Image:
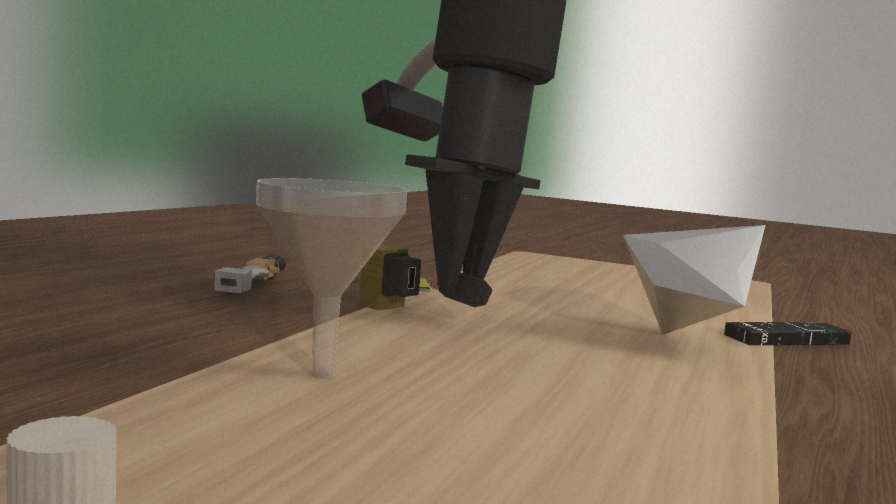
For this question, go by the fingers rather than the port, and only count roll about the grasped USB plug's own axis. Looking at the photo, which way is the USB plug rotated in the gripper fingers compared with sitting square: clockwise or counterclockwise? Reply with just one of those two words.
clockwise

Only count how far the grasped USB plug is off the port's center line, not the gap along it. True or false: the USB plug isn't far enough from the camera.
False

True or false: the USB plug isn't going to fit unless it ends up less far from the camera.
True

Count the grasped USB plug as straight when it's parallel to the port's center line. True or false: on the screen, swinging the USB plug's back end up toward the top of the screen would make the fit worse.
False

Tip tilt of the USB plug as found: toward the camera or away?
As found, the tip is tilted 4° toward the camera.

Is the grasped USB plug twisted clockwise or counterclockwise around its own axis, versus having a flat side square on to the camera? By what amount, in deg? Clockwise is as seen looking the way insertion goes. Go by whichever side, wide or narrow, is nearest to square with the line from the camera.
Clockwise, 12°

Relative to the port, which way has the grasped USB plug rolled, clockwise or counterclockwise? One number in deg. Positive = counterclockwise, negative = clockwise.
-29

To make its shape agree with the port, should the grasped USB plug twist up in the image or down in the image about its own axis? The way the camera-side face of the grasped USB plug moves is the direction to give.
Down
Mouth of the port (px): (411, 278)
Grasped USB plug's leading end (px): (434, 278)
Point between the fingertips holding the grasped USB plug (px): (457, 294)
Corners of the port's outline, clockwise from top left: (409, 268), (415, 267), (413, 287), (407, 288)
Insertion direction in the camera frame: [-0.74, -0.15, 0.65]
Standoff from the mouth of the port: 16 mm
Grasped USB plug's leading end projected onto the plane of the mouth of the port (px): (416, 274)
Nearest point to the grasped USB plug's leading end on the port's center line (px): (430, 282)
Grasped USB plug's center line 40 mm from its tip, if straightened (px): (485, 290)
